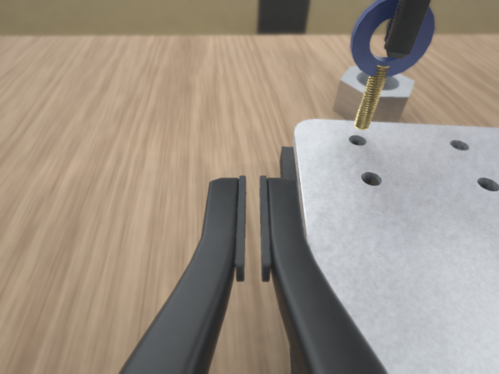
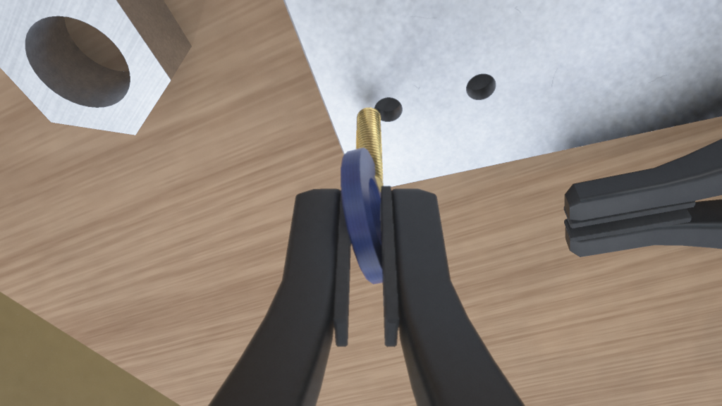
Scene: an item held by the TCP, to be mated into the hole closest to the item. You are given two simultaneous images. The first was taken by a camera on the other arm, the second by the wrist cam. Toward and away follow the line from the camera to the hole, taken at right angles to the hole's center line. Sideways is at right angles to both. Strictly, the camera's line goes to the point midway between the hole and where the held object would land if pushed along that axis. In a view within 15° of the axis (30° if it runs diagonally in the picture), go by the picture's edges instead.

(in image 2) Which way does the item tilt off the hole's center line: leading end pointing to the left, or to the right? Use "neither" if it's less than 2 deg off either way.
neither

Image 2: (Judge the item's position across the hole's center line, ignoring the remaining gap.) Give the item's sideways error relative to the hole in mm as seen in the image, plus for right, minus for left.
-4.1 mm

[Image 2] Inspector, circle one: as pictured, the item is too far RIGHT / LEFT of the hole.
Left
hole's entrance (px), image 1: (357, 140)
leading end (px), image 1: (361, 126)
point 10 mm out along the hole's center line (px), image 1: (366, 114)
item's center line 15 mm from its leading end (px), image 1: (375, 84)
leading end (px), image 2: (368, 117)
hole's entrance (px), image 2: (388, 109)
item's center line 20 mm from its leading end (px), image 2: (369, 181)
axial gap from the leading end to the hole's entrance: 3.0 mm
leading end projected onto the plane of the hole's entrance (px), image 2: (368, 109)
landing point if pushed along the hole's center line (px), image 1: (358, 133)
